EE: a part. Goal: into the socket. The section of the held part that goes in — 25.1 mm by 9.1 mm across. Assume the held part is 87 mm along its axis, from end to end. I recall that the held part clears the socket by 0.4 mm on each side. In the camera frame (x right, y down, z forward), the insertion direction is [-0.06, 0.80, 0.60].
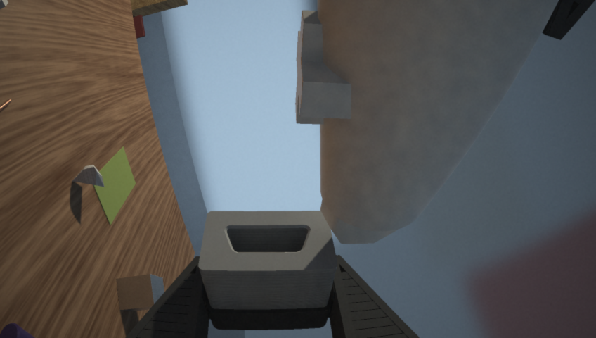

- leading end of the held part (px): (357, 236)
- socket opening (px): (267, 238)
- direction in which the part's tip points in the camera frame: [-0.06, 0.69, 0.72]
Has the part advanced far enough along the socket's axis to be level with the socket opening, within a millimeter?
yes
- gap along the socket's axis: 0.6 mm
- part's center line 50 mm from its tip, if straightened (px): (393, 84)
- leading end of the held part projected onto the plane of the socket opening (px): (356, 237)
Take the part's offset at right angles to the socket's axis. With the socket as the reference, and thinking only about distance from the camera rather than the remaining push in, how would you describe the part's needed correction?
Closer to the camera
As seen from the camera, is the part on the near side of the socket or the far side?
far
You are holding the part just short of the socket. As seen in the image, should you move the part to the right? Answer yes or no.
No
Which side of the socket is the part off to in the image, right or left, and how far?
Right, 27.4 mm
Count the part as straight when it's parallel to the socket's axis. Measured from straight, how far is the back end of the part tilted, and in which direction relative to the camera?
10°, toward the camera
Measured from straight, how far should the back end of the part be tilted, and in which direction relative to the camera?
10°, away from the camera
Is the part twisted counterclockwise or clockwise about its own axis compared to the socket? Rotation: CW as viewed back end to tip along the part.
clockwise
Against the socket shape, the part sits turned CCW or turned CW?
CW
